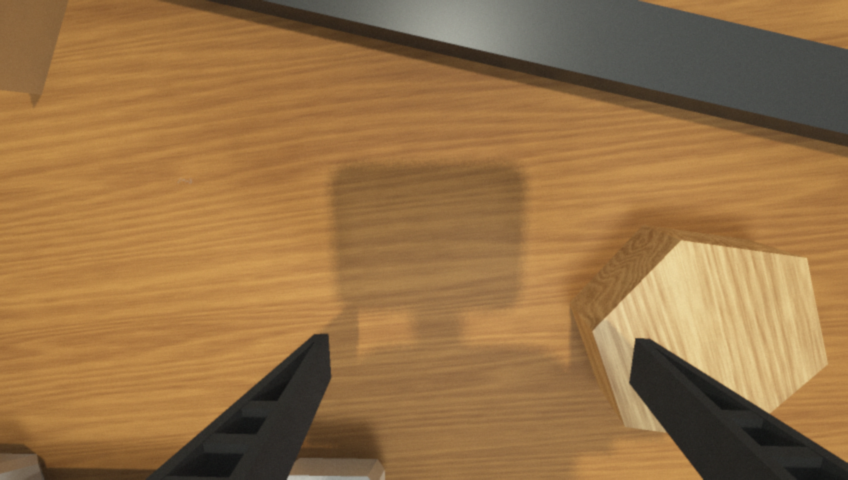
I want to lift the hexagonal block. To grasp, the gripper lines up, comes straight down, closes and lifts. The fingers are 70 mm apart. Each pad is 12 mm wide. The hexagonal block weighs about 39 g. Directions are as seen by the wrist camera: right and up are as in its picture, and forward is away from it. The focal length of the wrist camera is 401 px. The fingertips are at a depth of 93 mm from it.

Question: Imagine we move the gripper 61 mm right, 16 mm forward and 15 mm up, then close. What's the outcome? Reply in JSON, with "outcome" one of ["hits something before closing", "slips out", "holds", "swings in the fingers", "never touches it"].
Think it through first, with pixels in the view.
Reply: Open fingertips: (564, 284) and (827, 286)
Their height above the table: 24 mm
Way in: clear.
Between the pads: nothing. They close 3 mm short of it.
Answer: {"outcome": "never touches it"}

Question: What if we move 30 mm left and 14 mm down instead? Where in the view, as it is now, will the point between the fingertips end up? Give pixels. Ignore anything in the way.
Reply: (350, 420)

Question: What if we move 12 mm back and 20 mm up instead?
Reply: (487, 276)
